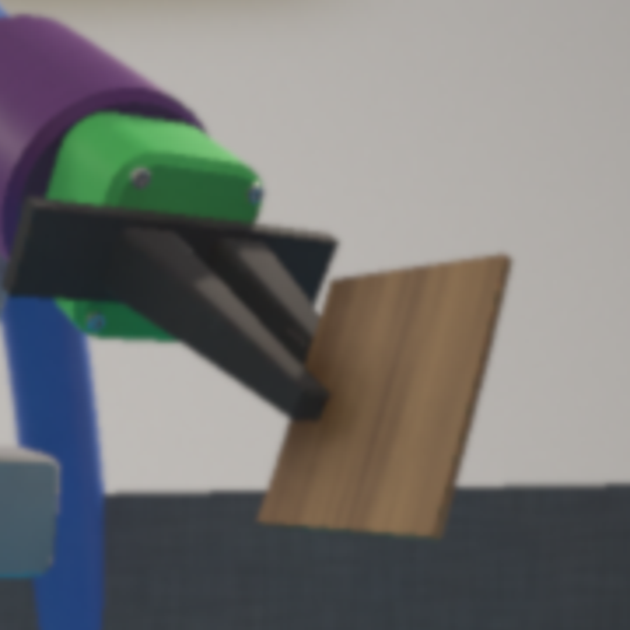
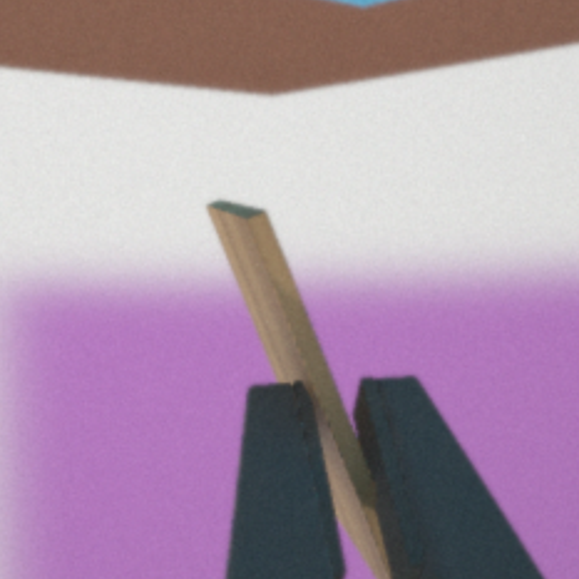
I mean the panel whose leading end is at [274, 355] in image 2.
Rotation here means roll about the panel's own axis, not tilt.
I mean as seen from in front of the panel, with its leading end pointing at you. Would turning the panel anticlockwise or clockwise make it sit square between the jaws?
anticlockwise
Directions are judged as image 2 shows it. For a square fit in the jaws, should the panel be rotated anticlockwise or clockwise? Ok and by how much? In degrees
clockwise, 22 degrees
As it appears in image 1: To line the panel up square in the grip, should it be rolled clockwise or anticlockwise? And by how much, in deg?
anticlockwise, 22 degrees
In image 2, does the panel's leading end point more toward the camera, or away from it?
away
